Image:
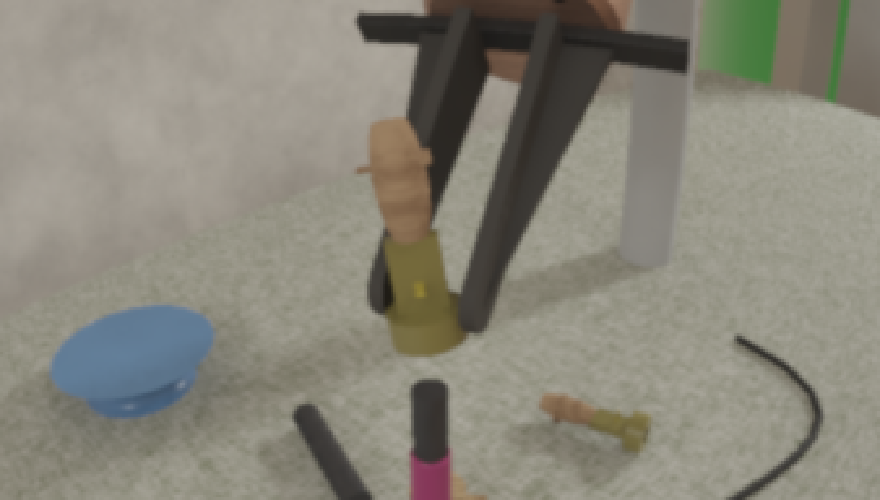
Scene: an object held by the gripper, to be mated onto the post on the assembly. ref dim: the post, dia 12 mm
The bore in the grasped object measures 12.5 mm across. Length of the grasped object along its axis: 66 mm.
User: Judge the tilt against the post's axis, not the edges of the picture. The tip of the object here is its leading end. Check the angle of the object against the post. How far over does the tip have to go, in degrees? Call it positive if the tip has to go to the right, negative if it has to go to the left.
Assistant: -9°
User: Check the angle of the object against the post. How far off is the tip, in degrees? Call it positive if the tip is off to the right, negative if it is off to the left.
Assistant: +9°
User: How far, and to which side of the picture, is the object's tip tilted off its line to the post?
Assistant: 9° to the right
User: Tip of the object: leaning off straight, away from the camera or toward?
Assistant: Toward
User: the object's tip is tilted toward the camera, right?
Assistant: yes
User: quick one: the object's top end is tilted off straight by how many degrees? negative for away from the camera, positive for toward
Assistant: -3°
